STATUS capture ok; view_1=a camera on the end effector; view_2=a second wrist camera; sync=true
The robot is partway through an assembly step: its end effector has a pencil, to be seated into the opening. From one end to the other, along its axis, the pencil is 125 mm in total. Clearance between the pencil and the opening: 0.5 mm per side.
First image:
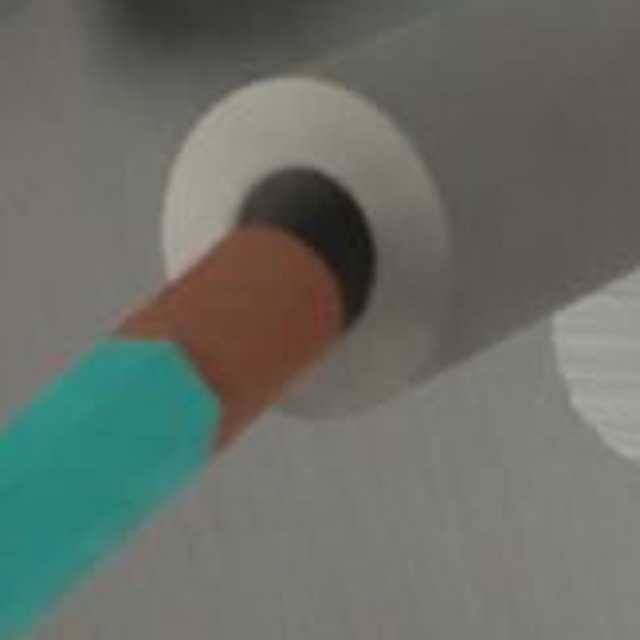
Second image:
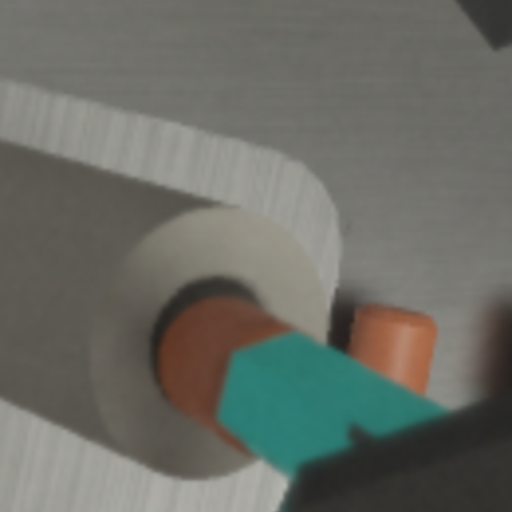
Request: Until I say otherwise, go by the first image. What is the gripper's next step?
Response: Swing the pencil's back end 13.0 degrees up in the image and 3.2 degrees closer to the camera, pivoting on its leading end. Move the pencil 1.4 mm up in the image. Then slide it straight in.
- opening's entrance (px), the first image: (297, 255)
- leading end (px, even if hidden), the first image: (281, 288)
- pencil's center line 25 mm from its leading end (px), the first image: (19, 525)
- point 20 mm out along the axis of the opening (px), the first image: (68, 360)
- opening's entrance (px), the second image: (214, 346)
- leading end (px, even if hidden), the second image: (216, 357)
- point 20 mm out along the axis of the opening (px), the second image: (380, 408)
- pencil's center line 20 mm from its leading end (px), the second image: (323, 422)
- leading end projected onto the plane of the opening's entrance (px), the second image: (198, 350)
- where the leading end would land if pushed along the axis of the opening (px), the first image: (306, 277)
